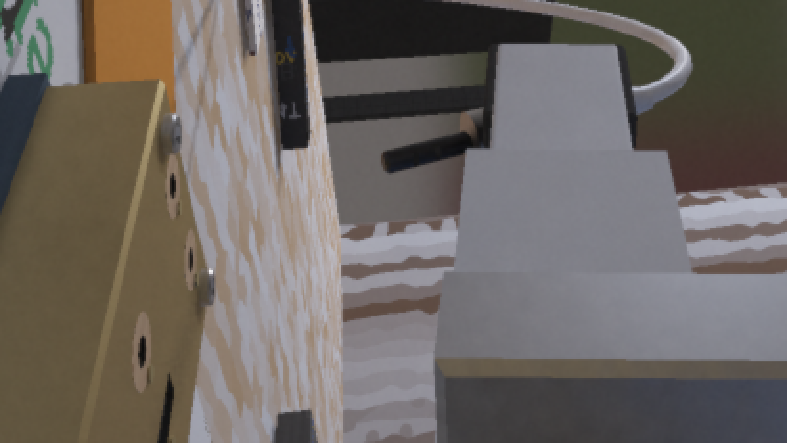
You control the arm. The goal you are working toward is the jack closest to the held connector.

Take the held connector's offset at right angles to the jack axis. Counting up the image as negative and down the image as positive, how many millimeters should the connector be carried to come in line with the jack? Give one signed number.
+0.7 mm
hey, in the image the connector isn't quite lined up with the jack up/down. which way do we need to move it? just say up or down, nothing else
down
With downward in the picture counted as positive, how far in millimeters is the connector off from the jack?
-0.7 mm
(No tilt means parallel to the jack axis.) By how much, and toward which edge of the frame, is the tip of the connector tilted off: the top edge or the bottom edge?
9° toward the bottom edge
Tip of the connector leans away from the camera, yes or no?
No
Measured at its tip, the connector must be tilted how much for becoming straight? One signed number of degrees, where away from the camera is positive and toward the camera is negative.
+13°
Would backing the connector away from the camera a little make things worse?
Yes
